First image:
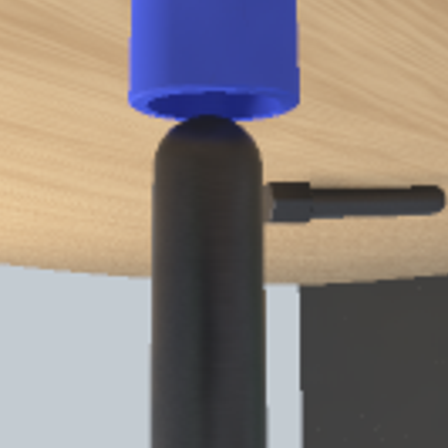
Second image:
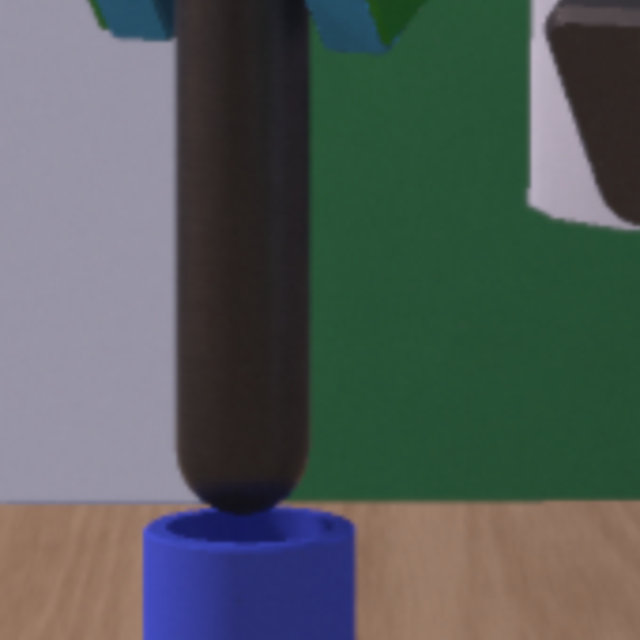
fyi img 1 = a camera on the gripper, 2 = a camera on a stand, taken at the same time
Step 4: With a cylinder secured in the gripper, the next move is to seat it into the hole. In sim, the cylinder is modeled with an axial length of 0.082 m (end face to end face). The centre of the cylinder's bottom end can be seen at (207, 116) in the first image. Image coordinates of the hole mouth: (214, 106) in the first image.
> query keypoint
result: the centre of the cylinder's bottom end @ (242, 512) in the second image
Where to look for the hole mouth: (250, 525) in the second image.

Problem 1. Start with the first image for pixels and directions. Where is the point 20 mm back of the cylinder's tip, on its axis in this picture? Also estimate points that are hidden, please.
(208, 275)
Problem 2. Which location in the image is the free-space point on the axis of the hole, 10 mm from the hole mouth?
(214, 185)
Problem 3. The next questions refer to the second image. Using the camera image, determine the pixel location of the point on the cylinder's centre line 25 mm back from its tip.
(242, 264)
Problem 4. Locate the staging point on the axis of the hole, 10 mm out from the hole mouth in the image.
(249, 427)
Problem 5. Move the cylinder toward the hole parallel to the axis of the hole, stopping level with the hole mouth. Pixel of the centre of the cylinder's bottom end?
(242, 525)
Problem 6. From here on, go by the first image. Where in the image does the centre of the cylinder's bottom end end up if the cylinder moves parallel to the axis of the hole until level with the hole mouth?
(207, 106)
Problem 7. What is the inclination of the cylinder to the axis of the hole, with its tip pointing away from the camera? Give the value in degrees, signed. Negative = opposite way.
0
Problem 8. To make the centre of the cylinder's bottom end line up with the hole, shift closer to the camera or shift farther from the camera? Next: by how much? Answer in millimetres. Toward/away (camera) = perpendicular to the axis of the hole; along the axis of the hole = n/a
0.1 mm closer
